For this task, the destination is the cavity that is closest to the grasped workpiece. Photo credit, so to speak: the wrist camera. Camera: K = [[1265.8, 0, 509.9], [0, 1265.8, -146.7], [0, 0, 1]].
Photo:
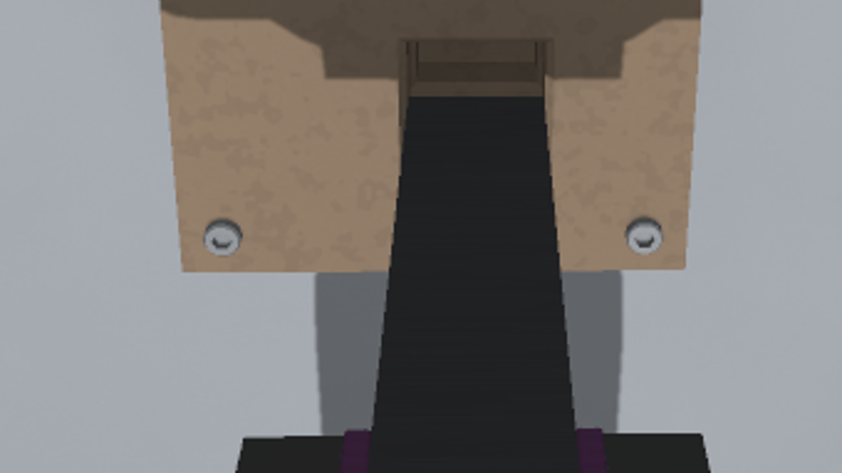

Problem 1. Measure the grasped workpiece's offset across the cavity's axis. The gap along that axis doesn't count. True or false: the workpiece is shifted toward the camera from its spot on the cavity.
False

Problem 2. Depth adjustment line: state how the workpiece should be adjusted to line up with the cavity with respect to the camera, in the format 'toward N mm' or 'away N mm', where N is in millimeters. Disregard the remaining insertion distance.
toward 0.9 mm
